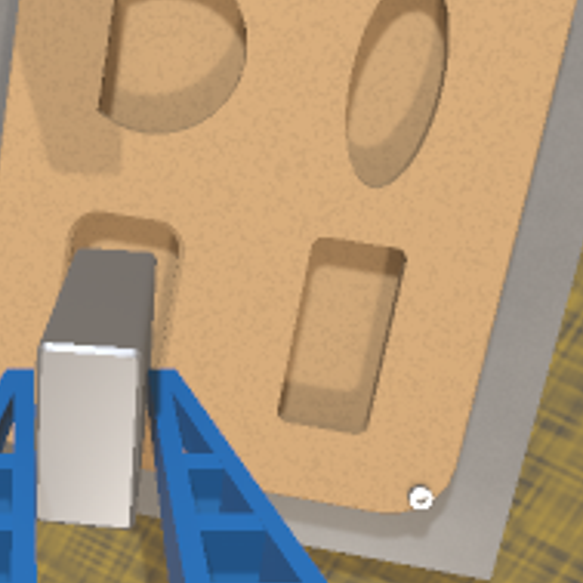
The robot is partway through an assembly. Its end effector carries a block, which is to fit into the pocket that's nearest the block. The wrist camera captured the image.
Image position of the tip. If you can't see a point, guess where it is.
[112, 320]
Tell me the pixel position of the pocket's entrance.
[117, 299]
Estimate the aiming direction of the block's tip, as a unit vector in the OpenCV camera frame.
[0.15, -0.25, 0.96]
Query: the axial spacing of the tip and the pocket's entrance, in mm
35.5
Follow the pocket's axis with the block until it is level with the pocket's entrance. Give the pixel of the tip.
[124, 261]
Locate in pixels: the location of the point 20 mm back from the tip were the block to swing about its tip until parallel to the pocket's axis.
[103, 364]
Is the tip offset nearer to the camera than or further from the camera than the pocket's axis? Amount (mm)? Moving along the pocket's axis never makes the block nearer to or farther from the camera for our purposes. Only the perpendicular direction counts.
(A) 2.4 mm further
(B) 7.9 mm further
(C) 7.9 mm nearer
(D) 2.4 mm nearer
C
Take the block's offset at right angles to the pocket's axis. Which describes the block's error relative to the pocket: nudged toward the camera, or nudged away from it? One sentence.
It's nudged toward the camera.
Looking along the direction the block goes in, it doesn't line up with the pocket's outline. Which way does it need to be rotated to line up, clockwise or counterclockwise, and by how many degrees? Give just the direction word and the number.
clockwise 6
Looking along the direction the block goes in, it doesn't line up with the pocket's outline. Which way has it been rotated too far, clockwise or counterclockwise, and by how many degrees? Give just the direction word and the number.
counterclockwise 6
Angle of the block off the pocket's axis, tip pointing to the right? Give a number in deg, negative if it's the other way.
0
